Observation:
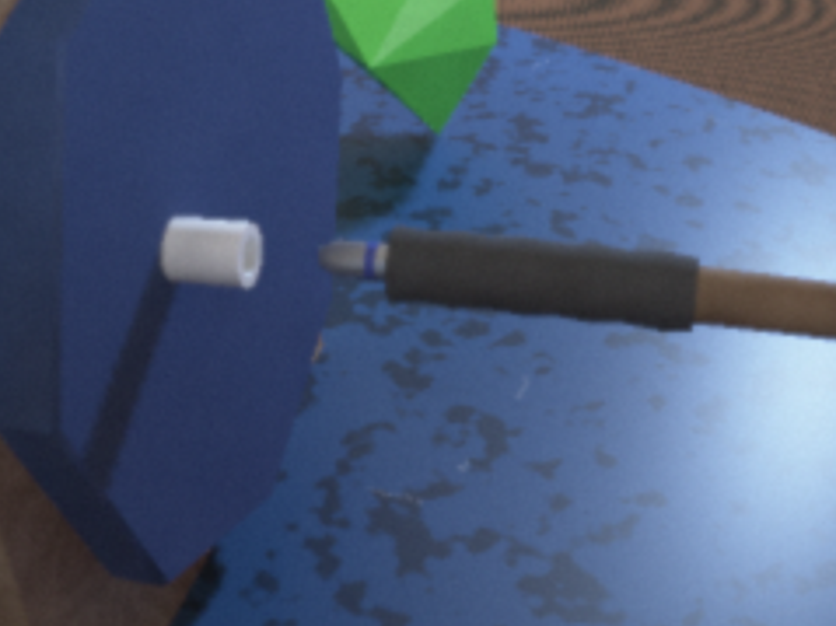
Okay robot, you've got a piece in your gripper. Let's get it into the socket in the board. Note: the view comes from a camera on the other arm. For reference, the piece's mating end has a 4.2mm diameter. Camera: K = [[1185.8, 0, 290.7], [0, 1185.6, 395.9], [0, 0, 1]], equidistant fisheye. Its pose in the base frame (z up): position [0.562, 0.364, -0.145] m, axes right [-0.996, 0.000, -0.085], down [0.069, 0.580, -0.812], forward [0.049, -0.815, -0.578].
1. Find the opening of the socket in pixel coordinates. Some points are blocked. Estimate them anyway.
(249, 255)
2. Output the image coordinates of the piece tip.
(320, 256)
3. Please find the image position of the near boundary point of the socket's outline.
(242, 255)
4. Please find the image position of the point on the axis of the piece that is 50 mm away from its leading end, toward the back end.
(768, 303)
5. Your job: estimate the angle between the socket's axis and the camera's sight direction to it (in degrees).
69.5°
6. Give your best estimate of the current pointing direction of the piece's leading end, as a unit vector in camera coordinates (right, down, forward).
[-0.94, -0.12, 0.31]
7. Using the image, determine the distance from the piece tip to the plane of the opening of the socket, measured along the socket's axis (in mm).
9 mm
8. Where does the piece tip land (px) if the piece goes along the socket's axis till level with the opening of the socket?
(243, 250)
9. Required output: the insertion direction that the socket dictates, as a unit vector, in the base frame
[0.95, -0.32, 0.00]
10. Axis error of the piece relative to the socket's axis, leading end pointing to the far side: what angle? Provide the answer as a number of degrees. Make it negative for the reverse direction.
0.0
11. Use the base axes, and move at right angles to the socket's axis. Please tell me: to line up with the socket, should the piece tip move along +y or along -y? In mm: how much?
-y, 1 mm
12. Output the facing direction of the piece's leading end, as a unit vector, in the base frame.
[0.95, -0.32, 0.00]
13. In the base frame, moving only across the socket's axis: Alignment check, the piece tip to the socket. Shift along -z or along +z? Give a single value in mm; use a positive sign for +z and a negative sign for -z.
-2
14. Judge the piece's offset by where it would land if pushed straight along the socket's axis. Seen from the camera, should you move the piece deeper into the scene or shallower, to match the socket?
Deeper
